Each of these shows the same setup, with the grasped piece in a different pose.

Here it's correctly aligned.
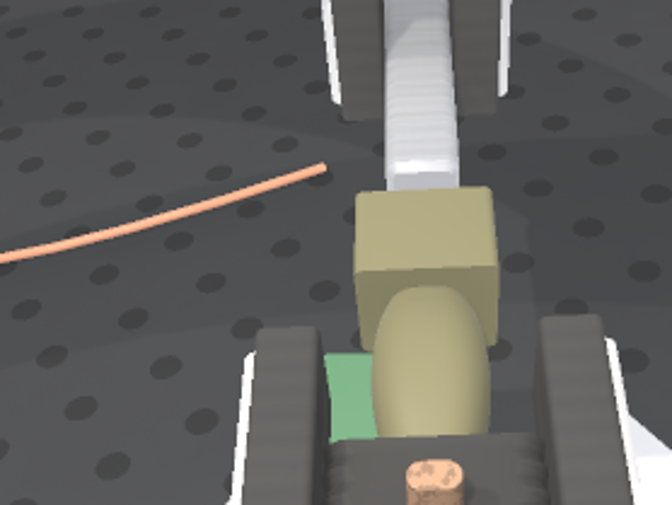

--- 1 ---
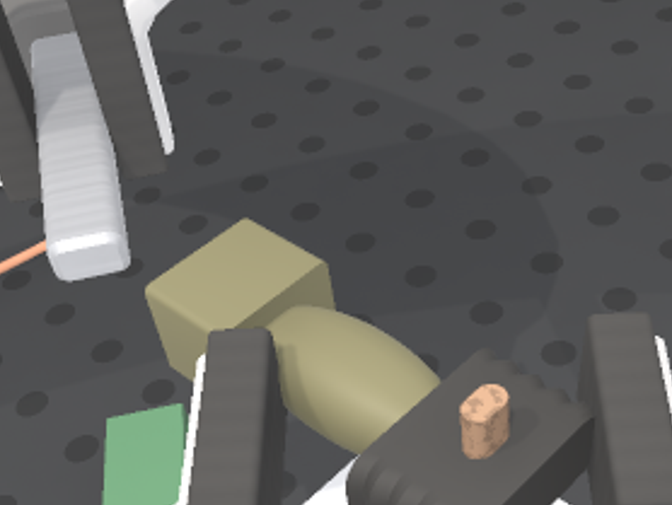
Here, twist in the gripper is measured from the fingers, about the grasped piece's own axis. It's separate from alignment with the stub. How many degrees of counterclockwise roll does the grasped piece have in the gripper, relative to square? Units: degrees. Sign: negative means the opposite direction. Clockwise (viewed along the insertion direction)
+3

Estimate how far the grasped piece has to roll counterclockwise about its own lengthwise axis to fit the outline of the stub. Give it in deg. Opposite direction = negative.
0

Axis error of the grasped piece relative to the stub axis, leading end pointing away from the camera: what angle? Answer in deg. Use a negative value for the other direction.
+9

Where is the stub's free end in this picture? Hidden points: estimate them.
(89, 261)

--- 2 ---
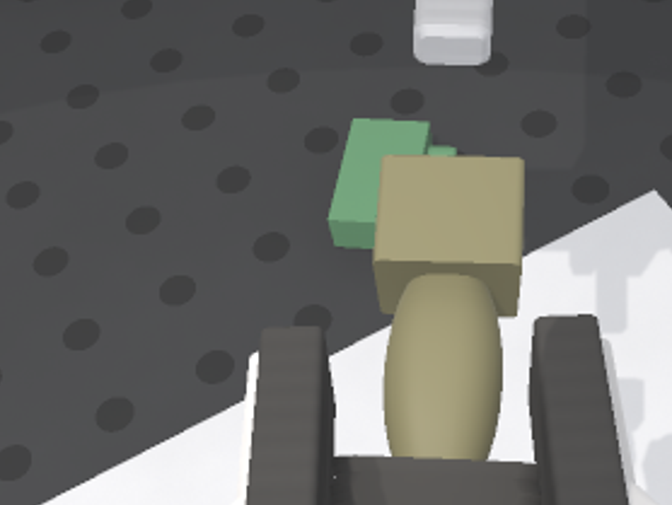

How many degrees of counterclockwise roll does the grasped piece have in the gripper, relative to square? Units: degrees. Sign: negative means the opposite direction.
+1

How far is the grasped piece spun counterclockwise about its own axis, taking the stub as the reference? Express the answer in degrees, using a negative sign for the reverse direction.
+1

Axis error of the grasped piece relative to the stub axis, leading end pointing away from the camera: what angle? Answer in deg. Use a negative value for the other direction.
-4

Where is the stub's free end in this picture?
(451, 51)
